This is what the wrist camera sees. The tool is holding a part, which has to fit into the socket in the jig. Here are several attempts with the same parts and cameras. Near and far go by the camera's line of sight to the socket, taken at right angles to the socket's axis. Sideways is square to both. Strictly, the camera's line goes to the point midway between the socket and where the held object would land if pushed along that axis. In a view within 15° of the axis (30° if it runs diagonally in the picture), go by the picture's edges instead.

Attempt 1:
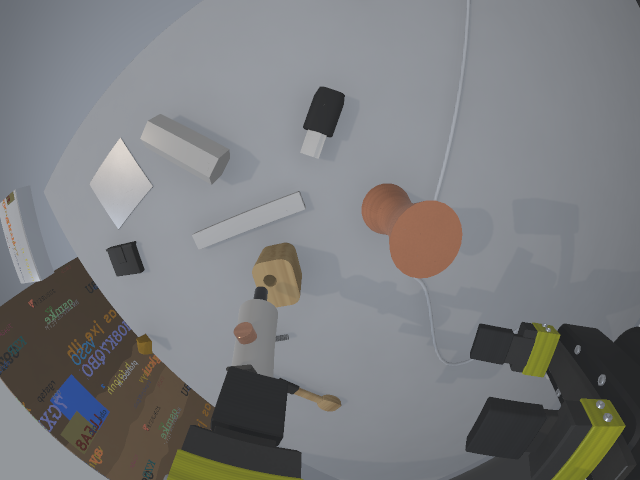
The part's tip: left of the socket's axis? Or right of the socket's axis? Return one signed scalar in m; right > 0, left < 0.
-0.0029

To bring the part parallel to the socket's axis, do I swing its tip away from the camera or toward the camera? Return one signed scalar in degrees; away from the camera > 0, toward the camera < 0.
9

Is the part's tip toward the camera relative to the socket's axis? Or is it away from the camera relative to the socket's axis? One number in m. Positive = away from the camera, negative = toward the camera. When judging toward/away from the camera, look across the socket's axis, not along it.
0.0025

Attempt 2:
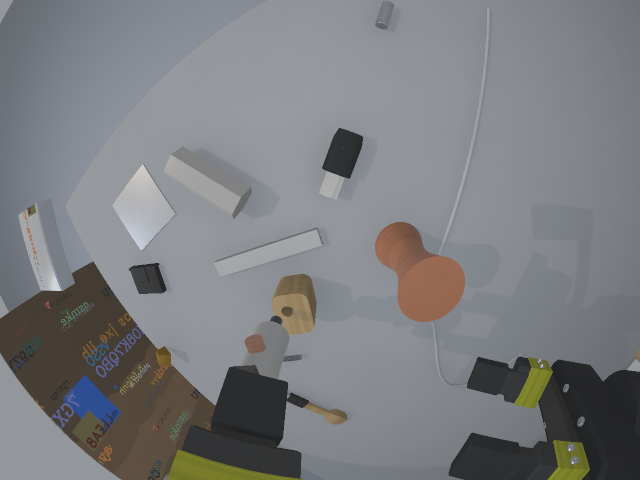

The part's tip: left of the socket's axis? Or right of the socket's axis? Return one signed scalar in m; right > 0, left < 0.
-0.0050

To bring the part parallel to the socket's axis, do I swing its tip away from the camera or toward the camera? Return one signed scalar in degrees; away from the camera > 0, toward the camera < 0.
-5

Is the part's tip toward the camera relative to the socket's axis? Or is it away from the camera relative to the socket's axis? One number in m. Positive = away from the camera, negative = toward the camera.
-0.0001

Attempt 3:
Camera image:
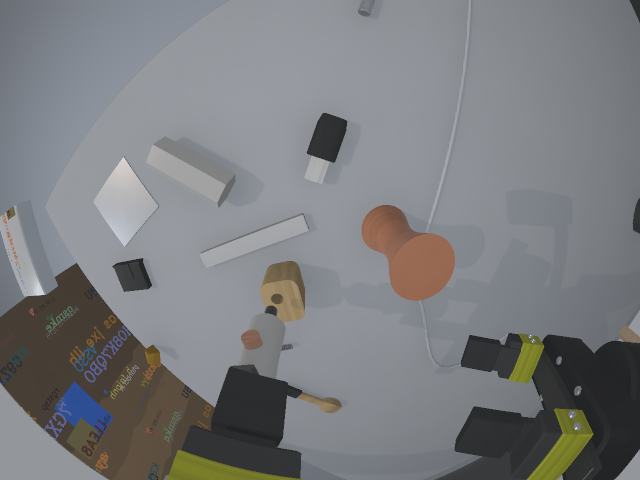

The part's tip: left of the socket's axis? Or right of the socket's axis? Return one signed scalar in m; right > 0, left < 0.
-0.0022

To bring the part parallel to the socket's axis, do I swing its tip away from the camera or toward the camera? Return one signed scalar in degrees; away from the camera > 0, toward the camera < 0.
0

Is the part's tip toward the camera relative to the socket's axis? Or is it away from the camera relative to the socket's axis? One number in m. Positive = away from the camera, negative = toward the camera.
-0.0002

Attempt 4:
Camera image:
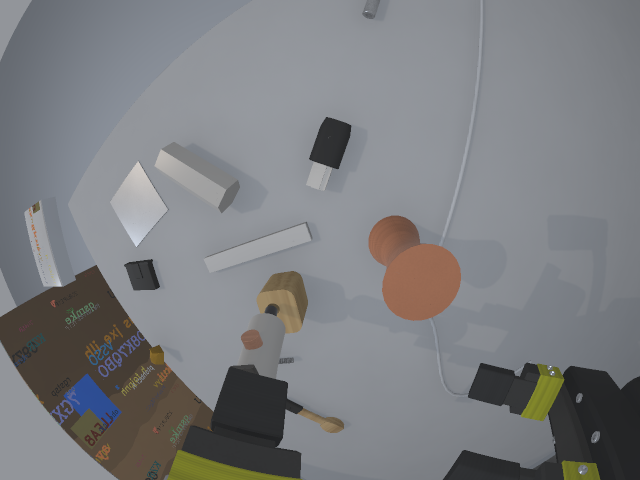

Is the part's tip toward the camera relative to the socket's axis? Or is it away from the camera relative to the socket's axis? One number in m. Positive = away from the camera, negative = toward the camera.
-0.0025

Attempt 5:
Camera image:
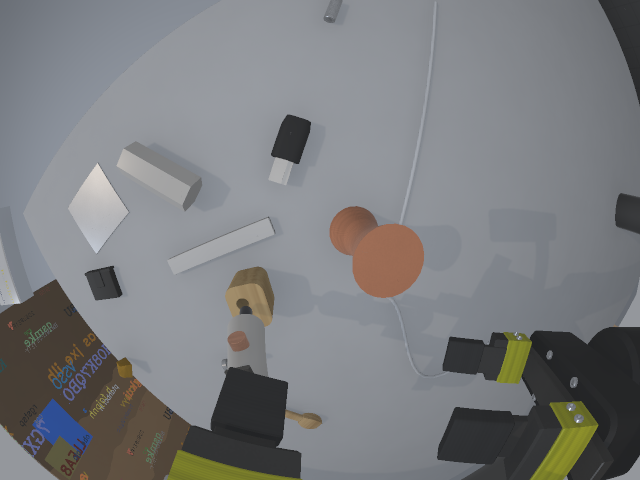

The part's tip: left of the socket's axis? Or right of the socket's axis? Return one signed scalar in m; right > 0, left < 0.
0.0030

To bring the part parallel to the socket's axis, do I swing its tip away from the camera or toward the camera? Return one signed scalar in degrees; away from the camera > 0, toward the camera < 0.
2

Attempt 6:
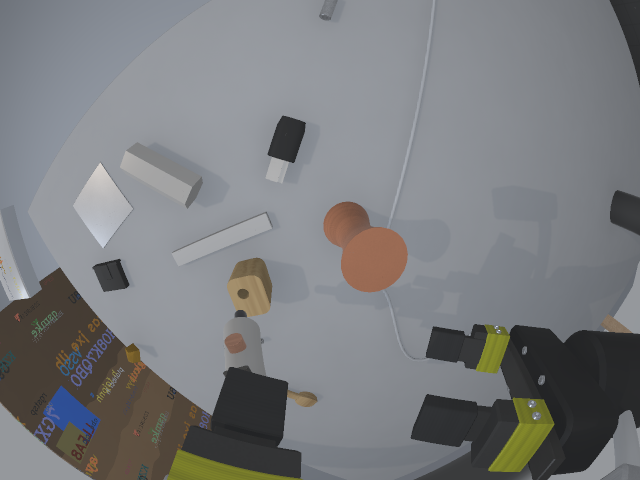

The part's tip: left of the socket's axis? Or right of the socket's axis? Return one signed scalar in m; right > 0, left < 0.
0.0017

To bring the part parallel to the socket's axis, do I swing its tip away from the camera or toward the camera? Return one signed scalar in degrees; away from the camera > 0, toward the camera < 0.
-5

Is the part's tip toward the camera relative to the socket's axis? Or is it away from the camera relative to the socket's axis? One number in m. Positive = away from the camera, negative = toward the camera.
0.0004

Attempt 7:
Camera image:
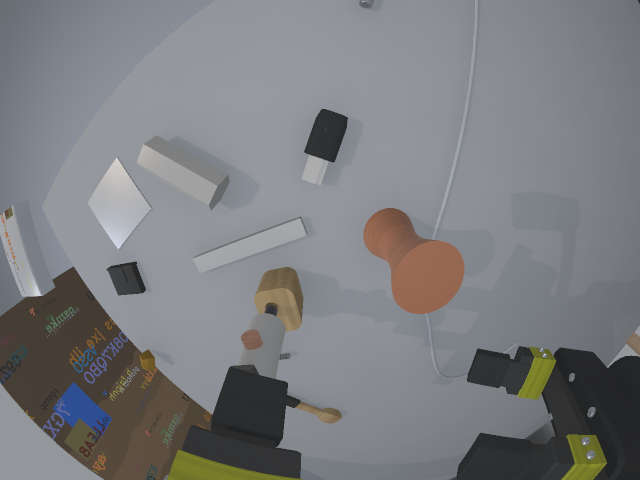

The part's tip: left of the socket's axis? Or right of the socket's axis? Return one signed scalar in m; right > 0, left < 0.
0.0000

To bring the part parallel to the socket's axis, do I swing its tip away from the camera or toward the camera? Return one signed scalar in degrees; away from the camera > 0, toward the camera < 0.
0

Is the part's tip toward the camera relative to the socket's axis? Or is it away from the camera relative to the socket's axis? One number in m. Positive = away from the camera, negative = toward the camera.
0.0000
